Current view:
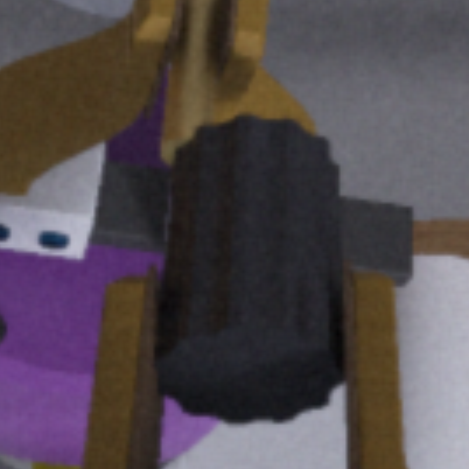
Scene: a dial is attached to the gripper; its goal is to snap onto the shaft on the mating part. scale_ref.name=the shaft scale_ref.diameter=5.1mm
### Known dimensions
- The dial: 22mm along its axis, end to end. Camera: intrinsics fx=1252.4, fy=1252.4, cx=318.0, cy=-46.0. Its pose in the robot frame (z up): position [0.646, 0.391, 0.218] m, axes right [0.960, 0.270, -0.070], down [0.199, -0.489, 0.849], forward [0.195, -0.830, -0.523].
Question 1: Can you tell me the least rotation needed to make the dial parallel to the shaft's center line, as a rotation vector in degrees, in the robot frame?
[0, 0, 0]
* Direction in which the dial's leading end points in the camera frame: [-0.01, -0.67, 0.74]

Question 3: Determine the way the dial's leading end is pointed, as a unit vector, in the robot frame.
[0.00, -0.29, -0.96]

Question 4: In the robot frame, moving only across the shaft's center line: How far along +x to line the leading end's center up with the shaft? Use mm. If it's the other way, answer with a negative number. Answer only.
-6.6
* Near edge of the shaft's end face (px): (186, 137)

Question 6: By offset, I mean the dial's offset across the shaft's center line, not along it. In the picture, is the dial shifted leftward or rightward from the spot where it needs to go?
It's shifted rightward.
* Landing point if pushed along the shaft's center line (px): (256, 148)
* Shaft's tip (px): (185, 153)

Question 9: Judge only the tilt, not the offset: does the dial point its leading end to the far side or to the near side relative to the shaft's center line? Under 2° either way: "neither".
neither
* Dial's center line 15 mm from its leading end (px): (251, 301)
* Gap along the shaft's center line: 2.5 mm

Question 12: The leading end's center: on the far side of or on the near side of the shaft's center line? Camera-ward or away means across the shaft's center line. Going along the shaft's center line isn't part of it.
Near side
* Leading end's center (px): (255, 168)
